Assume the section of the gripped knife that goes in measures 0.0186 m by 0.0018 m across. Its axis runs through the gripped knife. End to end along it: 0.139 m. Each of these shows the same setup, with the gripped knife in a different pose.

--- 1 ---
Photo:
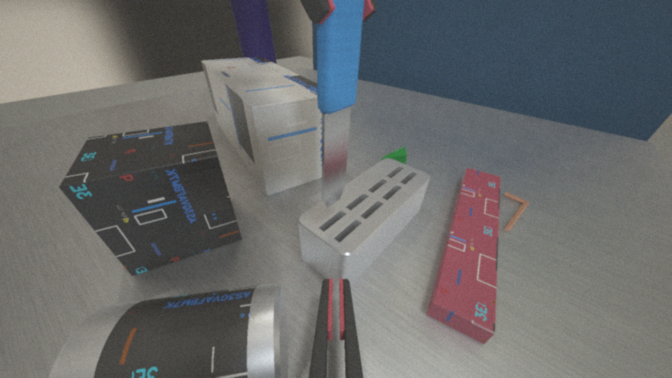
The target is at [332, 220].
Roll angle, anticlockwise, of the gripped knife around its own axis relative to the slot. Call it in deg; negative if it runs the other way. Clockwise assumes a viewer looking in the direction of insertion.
0.0
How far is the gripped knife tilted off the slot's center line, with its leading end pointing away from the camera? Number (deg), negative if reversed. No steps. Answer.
0.0
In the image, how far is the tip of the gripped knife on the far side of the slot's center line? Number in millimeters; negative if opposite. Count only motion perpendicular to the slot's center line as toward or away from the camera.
0.0
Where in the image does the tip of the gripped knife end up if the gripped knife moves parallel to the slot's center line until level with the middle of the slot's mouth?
[332, 220]
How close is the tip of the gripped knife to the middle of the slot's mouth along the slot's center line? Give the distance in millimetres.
14.3 mm

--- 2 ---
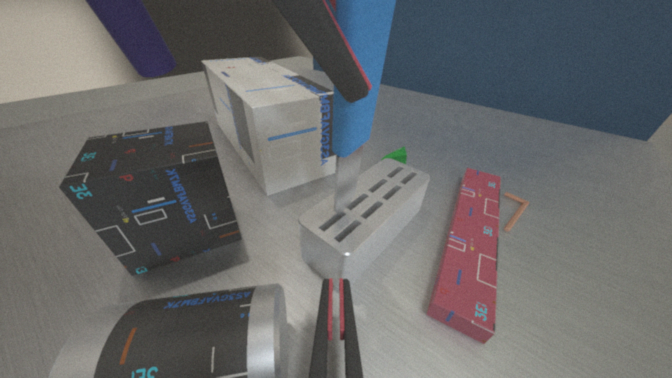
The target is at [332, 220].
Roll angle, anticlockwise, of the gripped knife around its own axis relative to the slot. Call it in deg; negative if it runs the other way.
-1.0
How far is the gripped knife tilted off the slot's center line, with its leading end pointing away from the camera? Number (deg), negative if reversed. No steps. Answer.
17.2
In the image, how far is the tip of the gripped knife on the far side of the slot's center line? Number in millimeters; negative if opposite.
8.2
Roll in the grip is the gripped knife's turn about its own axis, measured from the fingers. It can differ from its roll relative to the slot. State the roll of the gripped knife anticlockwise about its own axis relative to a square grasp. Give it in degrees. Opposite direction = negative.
-25.9
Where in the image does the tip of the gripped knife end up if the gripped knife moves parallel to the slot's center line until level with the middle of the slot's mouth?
[343, 212]
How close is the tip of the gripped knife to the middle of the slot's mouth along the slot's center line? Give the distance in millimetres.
2.8 mm

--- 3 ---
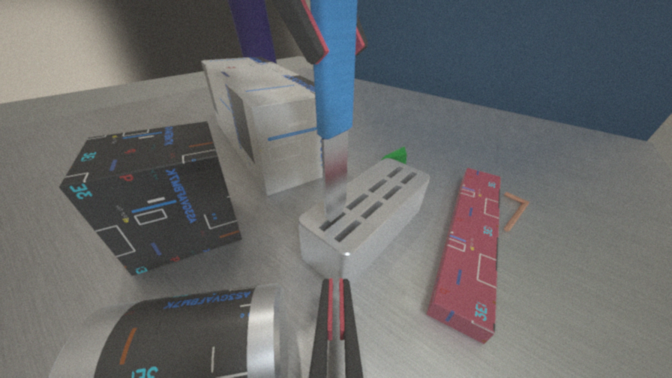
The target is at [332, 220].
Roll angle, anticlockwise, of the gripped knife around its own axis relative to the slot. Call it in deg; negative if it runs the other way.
0.0
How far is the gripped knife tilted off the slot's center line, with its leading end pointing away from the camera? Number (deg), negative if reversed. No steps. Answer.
-0.7
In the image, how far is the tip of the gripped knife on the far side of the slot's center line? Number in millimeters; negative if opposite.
0.9
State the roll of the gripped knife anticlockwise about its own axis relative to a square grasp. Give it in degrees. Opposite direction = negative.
0.0
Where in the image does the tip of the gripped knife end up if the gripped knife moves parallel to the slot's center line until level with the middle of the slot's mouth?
[335, 219]
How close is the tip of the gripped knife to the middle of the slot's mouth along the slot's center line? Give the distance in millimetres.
1.5 mm

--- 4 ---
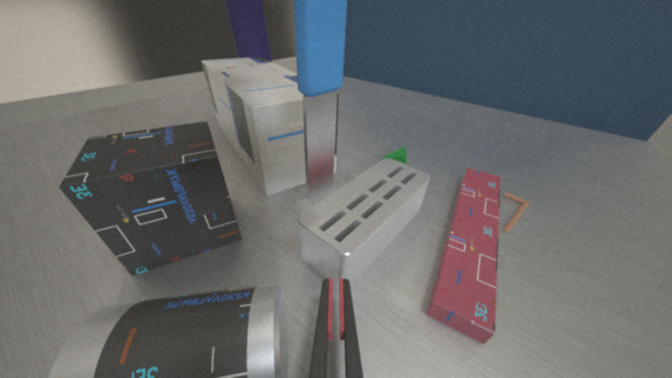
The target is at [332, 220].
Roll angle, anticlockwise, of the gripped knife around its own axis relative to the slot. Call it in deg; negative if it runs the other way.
0.0
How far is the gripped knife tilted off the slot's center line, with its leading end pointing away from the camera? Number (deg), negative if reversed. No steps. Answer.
-0.5
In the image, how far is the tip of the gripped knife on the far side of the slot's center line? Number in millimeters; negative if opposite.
-9.2
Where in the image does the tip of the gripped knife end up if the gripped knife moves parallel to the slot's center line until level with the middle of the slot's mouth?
[320, 230]
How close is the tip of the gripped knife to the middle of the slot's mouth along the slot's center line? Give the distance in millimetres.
23.9 mm

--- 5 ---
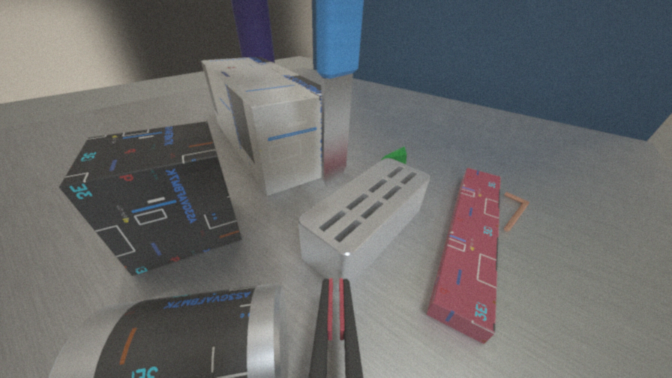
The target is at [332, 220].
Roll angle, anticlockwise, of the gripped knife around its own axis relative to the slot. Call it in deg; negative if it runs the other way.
0.0
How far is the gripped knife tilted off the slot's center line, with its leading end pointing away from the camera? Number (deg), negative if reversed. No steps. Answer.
-0.1
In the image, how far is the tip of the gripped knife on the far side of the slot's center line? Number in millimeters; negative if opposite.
0.0
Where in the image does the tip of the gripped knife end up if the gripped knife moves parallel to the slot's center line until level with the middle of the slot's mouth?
[332, 220]
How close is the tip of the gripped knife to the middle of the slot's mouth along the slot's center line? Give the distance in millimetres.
28.8 mm

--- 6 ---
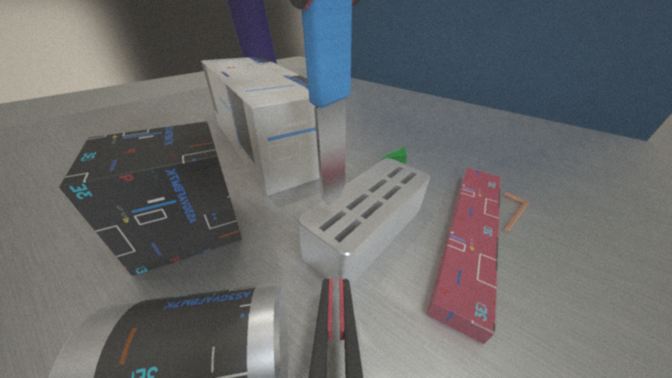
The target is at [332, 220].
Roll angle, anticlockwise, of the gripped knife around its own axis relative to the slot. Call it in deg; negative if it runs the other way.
0.0
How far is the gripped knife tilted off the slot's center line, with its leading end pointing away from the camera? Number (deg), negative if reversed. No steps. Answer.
1.3
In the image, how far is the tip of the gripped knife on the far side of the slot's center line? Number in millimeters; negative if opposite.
-3.5
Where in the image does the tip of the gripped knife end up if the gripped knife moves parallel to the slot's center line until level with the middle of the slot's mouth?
[333, 224]
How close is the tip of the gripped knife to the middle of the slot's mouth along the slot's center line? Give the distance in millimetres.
19.0 mm

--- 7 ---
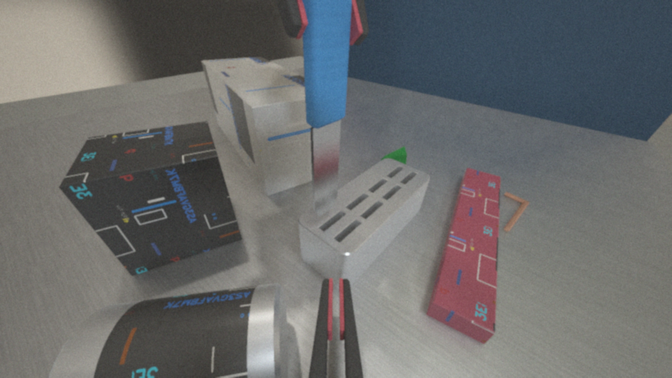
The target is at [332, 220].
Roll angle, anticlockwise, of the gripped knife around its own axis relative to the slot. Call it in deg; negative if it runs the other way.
-1.8
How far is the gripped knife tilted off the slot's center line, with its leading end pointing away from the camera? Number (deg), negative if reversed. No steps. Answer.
0.5
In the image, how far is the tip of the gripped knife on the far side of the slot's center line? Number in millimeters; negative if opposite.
-1.6
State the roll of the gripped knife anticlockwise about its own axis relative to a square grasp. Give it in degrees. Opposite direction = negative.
17.8
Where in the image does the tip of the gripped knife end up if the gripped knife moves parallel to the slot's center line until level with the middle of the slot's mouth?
[325, 221]
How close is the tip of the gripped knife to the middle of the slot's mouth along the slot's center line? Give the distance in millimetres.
8.5 mm

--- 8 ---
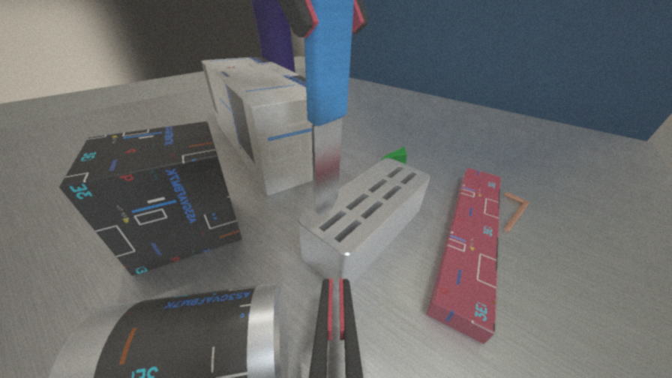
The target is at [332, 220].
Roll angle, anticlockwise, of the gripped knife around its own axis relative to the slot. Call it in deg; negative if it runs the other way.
-1.0
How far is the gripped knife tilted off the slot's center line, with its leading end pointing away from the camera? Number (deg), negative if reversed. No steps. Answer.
0.0
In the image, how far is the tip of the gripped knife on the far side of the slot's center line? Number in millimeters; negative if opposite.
-4.3
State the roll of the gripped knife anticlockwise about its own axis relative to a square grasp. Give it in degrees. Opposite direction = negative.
4.1
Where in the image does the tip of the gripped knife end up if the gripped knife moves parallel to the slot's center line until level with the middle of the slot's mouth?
[326, 224]
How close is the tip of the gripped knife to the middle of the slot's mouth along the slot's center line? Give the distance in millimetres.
10.4 mm
